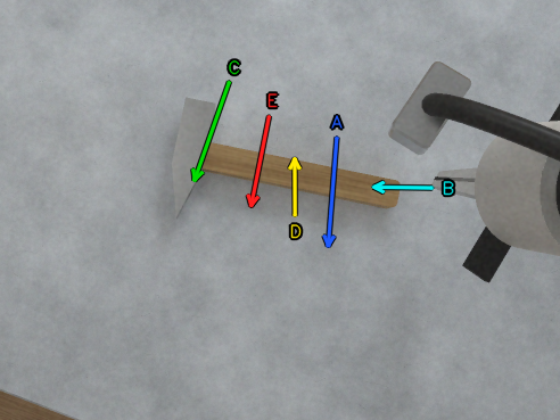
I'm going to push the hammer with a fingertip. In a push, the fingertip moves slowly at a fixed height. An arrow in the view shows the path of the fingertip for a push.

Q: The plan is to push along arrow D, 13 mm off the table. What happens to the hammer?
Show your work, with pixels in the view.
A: The push goes from [295, 215] to [294, 159].
In the view, it goes mostly up.
The center of mass is at [201, 151].
The push's line passes right of the center of mass.
Pushing up, right of the center of mass, turns it counterclockwise.
Answer: It slides, and turns counterclockwise by about 20° (seen from above).
